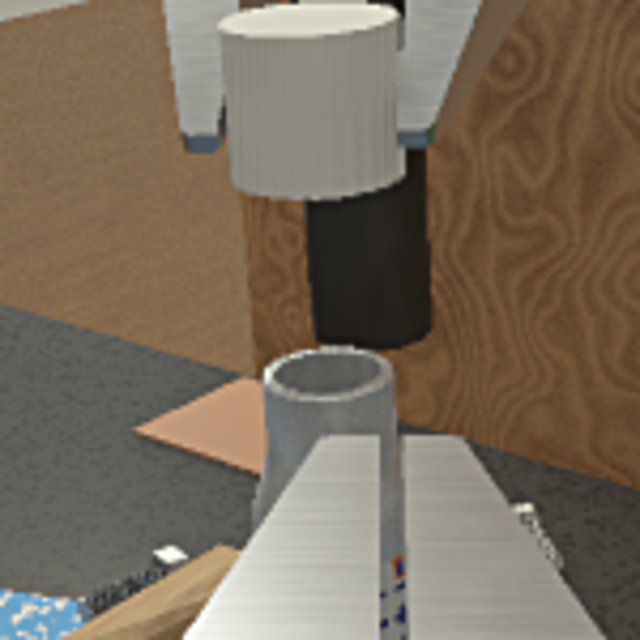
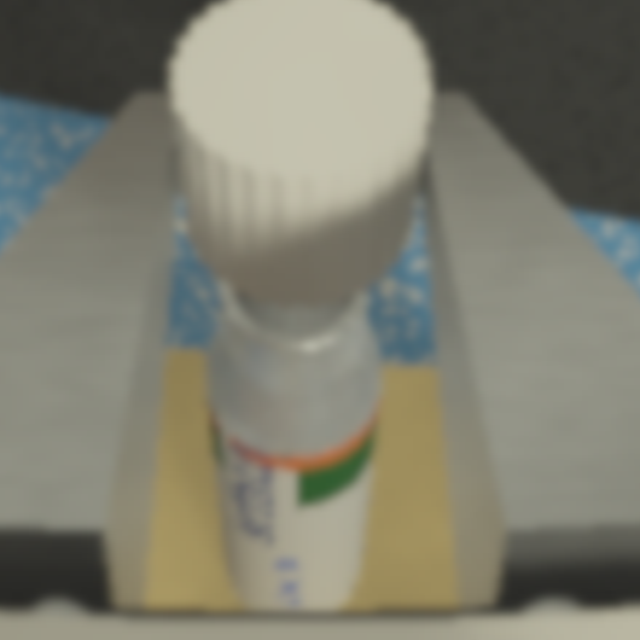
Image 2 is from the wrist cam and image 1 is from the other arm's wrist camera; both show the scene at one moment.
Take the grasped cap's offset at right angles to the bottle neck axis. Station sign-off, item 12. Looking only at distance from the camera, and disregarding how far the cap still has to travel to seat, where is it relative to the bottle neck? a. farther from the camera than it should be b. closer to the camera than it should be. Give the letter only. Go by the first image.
a
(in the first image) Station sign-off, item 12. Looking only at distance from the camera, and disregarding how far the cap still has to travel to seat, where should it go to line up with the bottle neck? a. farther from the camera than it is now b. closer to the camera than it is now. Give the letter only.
b
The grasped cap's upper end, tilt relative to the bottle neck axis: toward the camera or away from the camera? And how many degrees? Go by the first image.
0°
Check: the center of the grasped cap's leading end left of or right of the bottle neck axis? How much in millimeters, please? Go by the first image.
0.8 mm right
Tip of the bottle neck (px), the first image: (327, 371)
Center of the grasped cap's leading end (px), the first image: (318, 174)
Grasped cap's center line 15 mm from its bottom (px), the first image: (312, 83)
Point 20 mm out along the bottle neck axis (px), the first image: (319, 256)
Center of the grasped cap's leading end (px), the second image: (299, 210)
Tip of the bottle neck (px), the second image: (294, 283)
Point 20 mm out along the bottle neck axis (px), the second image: (294, 202)
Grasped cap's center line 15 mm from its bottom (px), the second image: (299, 134)
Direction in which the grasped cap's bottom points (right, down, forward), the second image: [0.00, 0.70, 0.71]
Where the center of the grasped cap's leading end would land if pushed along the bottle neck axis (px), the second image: (298, 338)
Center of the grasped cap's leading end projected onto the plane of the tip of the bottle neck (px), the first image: (330, 350)
